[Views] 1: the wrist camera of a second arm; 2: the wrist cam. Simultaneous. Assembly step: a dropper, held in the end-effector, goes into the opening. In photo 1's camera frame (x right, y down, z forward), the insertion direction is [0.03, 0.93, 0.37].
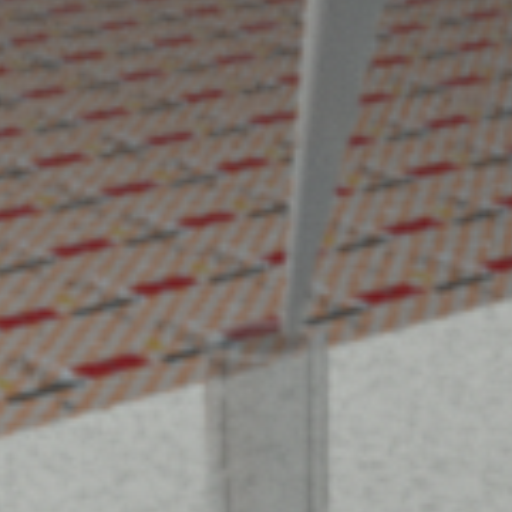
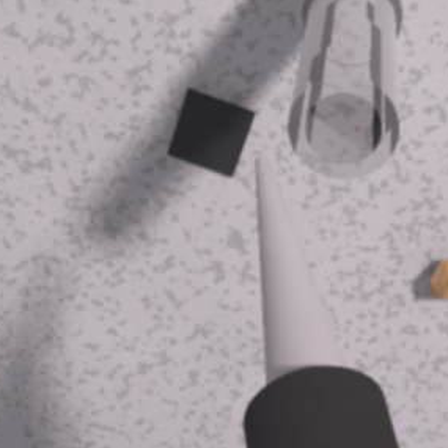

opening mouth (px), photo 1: (265,340)
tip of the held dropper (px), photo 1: (289,335)
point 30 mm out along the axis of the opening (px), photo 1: (261,122)
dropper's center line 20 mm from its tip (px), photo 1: (315,181)
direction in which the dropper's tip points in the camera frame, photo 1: [-0.16, 0.97, 0.17]
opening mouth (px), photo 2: (343,129)
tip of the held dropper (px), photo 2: (262,161)
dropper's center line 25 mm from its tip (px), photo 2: (285,272)
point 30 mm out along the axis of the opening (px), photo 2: (336,225)
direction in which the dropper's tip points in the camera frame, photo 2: [-0.19, -0.66, 0.73]
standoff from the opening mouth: 4.9 mm
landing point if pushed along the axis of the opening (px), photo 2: (265,147)
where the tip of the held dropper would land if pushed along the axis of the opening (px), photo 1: (289,371)
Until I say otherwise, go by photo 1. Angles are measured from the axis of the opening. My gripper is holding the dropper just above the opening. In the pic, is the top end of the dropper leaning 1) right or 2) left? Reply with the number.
1
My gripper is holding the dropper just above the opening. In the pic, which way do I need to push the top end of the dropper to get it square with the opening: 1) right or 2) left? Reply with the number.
2
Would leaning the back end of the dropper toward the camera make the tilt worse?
No
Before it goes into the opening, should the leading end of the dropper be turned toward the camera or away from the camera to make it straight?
away
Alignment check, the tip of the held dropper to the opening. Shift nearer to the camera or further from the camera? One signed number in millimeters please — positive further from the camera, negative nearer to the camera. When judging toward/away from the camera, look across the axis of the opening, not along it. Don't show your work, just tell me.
12.0
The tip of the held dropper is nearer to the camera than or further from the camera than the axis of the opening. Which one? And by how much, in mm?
12.0 mm nearer
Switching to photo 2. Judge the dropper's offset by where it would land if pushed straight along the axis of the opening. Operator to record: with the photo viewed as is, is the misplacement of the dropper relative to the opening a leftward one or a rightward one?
Leftward
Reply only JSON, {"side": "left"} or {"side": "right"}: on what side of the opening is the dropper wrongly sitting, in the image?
{"side": "left"}
